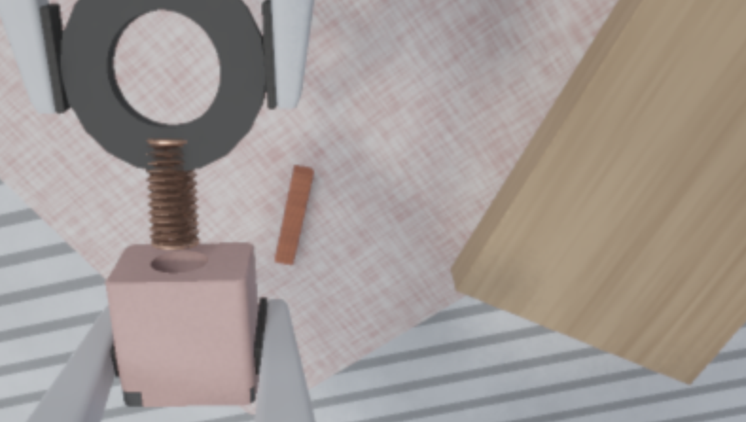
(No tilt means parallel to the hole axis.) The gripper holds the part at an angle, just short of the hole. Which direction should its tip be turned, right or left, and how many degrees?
Right, 3 degrees
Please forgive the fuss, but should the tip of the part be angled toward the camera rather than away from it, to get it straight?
No
